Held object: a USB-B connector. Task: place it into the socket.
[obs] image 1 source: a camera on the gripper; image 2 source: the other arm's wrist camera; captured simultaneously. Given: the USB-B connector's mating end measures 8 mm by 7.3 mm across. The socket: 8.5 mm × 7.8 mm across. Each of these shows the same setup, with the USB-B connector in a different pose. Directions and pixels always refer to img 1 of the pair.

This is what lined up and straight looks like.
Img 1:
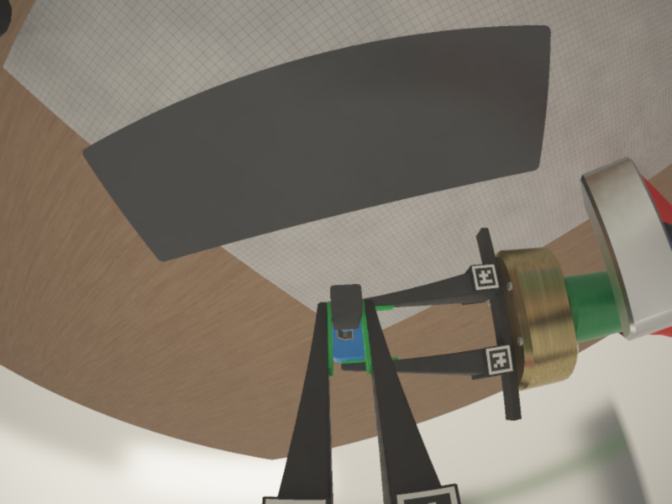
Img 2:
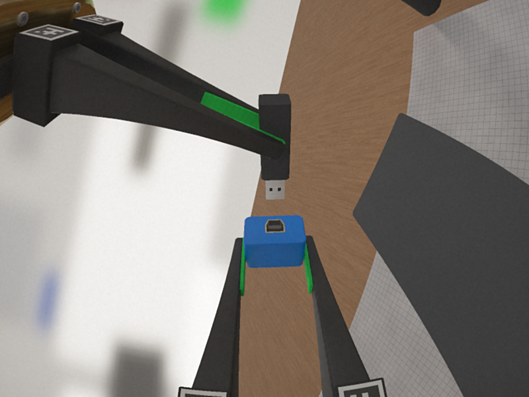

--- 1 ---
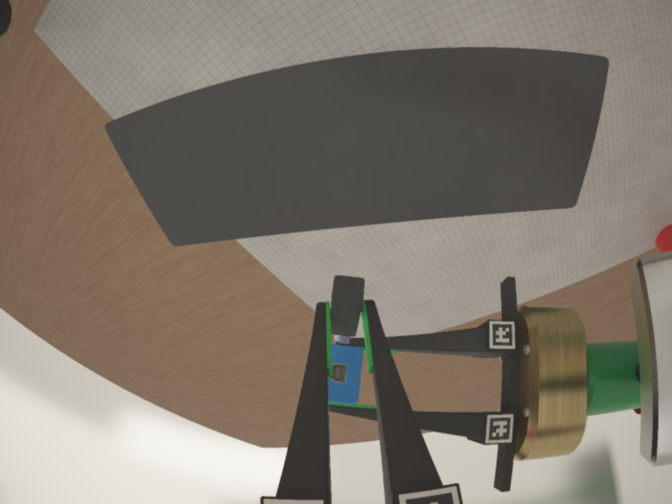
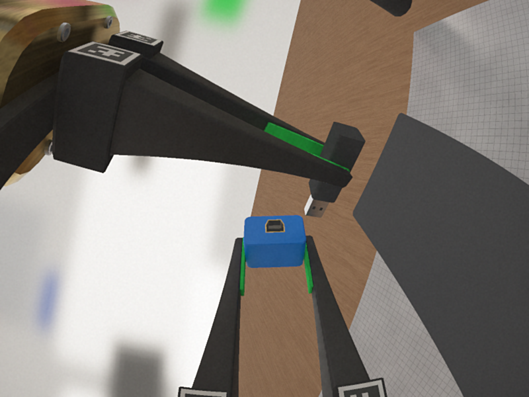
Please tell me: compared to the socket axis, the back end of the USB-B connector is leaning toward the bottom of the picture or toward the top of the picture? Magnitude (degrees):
up, 14 deg

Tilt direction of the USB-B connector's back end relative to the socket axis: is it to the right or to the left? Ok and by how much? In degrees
right, 3 deg

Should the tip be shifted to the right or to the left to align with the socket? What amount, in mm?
left, 2.4 mm

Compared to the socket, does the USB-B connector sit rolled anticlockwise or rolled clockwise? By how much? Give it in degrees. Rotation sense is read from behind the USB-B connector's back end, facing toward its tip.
0 deg

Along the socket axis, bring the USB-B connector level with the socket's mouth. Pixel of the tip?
(342, 339)

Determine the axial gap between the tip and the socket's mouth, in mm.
9.3 mm

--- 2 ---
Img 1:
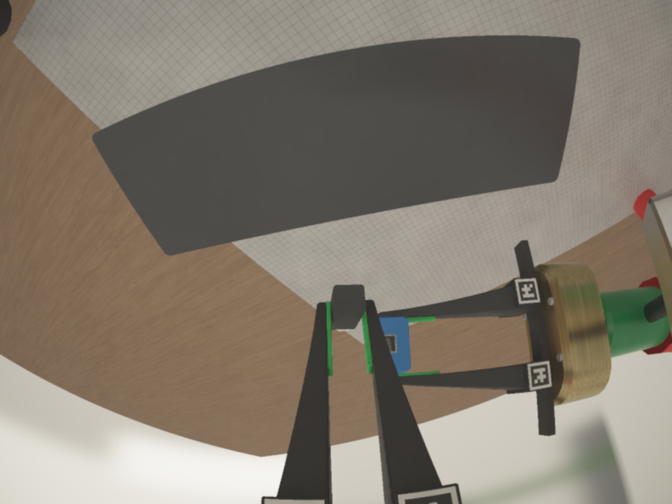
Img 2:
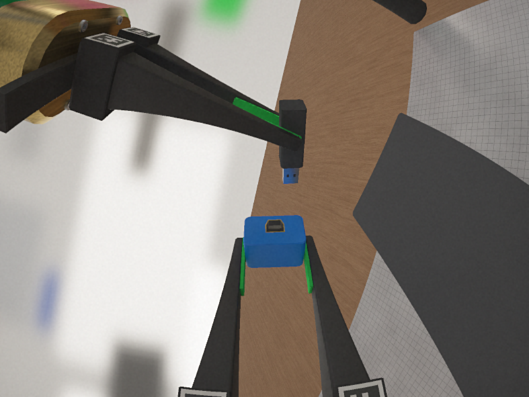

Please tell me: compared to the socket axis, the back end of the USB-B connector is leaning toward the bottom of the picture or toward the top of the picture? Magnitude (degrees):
0 deg

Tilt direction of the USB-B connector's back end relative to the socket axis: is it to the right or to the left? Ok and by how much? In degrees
right, 3 deg

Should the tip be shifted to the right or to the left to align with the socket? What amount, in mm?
right, 25.2 mm

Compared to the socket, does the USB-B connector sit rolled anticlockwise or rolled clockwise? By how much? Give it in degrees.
anticlockwise, 2 deg

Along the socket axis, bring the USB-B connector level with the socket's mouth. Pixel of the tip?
(340, 327)

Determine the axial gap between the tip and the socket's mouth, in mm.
9.6 mm
